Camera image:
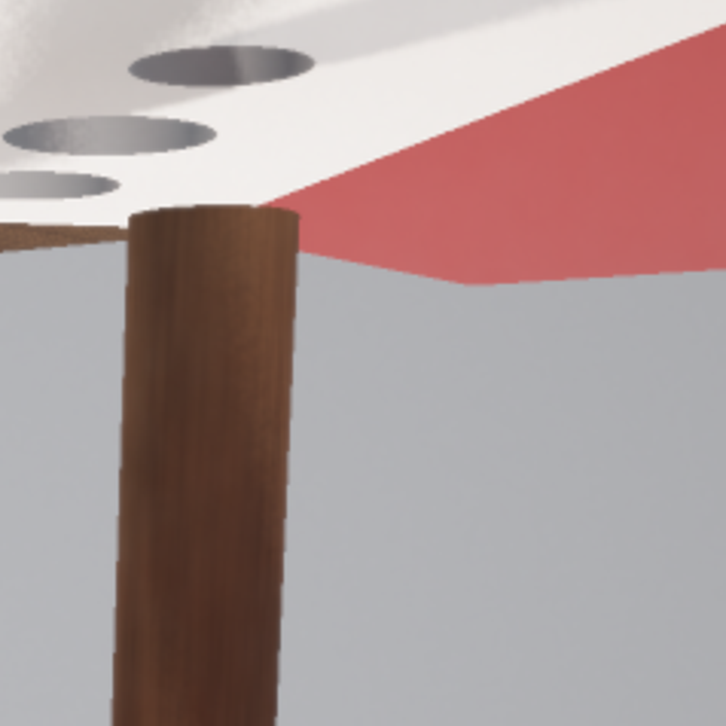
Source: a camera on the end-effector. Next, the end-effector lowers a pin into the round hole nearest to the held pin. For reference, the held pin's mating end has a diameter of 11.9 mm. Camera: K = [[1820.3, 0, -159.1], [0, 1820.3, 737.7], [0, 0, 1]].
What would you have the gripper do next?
It's lined up and straight, so push it straight in.

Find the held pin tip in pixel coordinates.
[213, 217]

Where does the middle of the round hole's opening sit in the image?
[221, 67]

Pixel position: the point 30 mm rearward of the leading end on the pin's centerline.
[196, 640]

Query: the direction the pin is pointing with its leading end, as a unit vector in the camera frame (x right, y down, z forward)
[0.01, -0.99, -0.14]

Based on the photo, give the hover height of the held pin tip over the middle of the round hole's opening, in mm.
10.1 mm

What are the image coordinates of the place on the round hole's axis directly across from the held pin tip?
[215, 216]

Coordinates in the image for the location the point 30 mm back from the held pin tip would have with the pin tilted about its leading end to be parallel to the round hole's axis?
[196, 640]

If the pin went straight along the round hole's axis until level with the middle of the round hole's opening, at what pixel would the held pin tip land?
[219, 68]

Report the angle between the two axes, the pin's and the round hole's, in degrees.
0.0°
